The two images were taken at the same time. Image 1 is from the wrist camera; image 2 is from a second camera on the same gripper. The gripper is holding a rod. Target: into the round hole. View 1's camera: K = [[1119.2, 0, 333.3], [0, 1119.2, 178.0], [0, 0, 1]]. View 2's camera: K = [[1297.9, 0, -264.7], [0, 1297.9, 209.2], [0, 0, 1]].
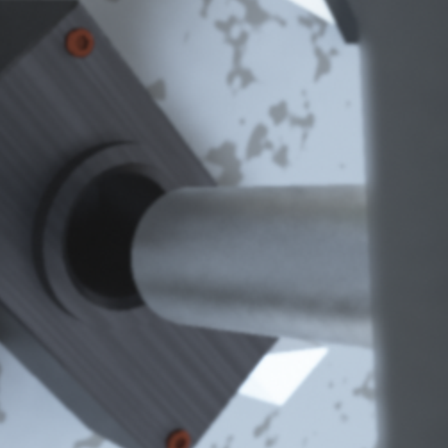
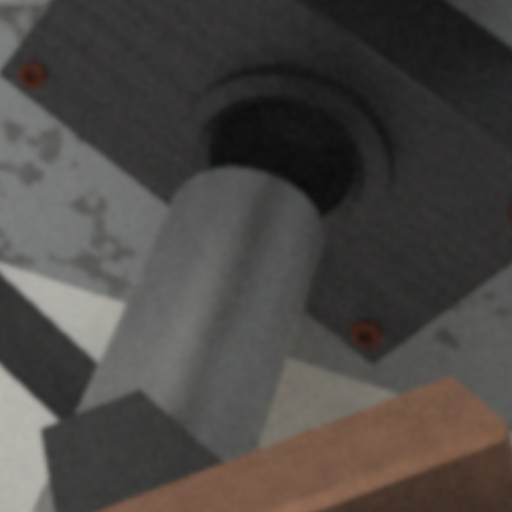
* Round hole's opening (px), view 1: (129, 237)
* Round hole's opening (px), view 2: (276, 169)

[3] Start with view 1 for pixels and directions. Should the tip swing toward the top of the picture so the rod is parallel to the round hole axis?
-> Yes

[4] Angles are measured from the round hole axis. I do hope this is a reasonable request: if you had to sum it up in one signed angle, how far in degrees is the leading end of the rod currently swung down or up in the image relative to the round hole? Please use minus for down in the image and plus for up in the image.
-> -7.9°
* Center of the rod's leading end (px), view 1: (190, 255)
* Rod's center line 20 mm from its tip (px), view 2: (212, 310)
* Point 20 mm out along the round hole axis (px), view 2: (244, 228)
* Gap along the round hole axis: 19.6 mm
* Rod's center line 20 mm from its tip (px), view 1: (262, 259)
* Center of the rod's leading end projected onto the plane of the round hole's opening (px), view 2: (275, 169)

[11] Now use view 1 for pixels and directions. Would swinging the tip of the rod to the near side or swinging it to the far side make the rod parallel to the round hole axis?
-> Near side
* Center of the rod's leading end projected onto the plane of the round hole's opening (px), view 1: (129, 236)
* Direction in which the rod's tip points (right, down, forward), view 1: [-0.67, 0.02, 0.75]
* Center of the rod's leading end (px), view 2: (244, 227)
